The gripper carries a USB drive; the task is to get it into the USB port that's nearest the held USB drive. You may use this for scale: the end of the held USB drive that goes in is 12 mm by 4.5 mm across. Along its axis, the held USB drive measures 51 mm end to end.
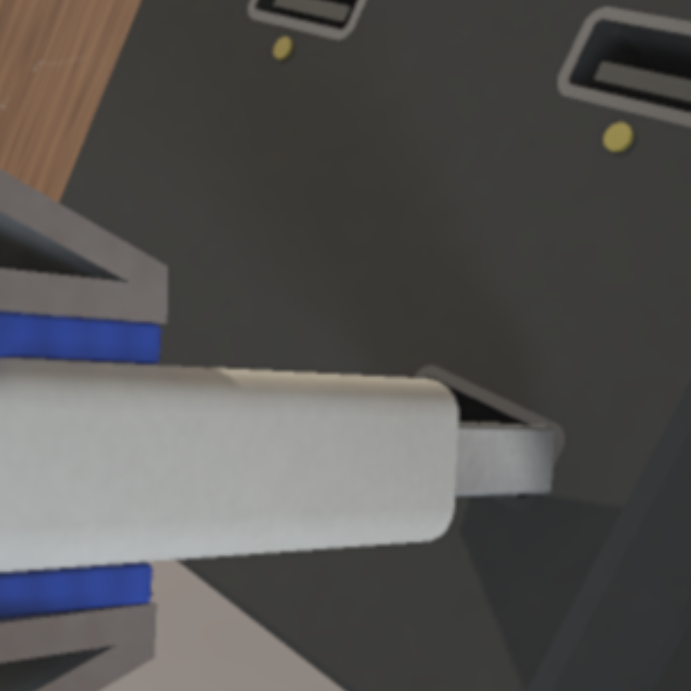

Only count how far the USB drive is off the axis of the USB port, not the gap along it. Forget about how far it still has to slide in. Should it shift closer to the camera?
No

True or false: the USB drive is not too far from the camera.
True

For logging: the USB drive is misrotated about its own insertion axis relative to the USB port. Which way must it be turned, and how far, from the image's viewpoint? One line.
clockwise 20 degrees

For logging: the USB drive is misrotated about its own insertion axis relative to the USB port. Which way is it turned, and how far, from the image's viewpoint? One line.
counterclockwise 20 degrees

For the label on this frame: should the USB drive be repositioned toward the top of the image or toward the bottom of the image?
Top

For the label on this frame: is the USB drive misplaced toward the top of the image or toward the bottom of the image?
Bottom

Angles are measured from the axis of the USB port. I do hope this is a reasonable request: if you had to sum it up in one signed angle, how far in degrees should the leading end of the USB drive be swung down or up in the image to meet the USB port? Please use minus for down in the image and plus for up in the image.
-11°

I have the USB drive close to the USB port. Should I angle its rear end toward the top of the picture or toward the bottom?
Top

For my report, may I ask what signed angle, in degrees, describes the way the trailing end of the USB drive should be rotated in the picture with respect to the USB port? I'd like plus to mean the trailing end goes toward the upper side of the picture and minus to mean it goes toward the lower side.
+11°
